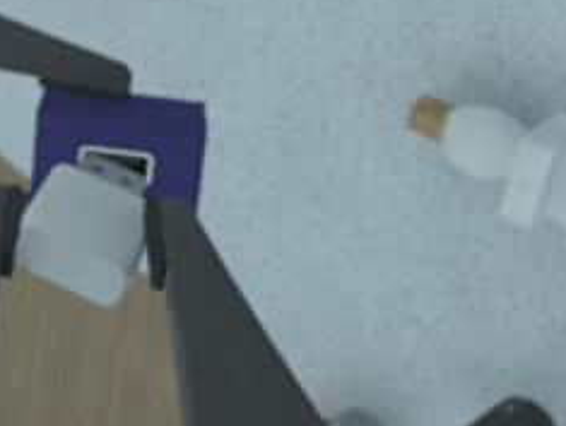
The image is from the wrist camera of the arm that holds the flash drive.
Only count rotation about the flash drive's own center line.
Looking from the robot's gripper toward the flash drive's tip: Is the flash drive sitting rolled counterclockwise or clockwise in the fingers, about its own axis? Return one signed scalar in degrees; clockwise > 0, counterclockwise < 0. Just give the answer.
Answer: 16
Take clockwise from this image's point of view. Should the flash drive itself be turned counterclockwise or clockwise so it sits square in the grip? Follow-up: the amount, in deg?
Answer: Counterclockwise, 16°
